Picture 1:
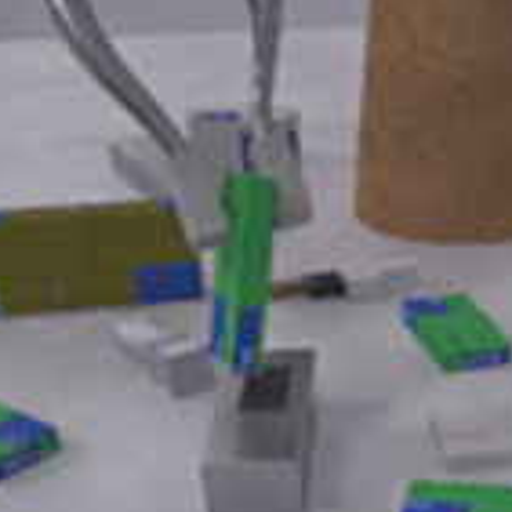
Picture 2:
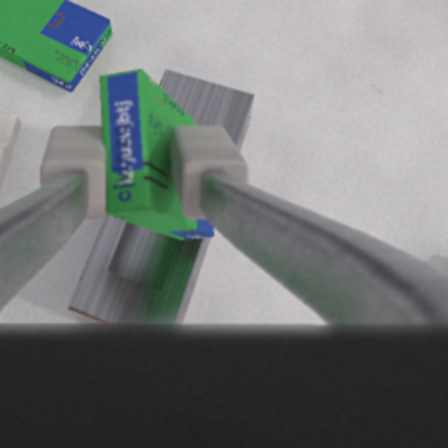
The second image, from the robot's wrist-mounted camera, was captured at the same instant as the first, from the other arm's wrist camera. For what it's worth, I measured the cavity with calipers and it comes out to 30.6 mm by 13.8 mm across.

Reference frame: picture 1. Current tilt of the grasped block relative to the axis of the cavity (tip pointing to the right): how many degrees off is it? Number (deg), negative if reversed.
-12
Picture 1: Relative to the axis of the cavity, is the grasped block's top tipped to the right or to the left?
Right
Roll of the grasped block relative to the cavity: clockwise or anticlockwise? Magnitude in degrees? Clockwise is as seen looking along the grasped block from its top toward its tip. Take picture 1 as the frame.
22° anticlockwise
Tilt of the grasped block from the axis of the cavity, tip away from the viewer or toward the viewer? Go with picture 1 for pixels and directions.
Toward
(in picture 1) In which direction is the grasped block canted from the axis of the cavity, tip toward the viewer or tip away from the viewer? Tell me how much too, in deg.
13° toward
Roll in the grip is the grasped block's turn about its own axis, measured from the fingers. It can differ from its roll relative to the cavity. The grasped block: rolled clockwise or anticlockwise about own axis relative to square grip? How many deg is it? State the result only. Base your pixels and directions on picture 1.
3° anticlockwise
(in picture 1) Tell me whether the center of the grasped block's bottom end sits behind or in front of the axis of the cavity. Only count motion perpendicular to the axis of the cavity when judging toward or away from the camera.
In front
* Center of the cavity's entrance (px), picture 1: (265, 387)
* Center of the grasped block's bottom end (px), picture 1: (233, 364)
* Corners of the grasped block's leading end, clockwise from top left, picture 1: (211, 354), (234, 355), (257, 374), (233, 373)
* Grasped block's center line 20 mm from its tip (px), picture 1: (240, 290)
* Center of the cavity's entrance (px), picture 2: (155, 222)
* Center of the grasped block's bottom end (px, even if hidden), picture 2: (193, 185)
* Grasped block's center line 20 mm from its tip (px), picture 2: (170, 170)
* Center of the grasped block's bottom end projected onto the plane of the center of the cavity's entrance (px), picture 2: (193, 201)
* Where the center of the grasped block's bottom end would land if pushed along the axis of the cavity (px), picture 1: (238, 401)
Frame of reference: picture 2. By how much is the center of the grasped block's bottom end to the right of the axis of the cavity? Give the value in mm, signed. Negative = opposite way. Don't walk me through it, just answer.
9.6
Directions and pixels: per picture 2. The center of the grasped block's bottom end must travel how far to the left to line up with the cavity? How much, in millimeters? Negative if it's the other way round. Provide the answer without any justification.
9.6
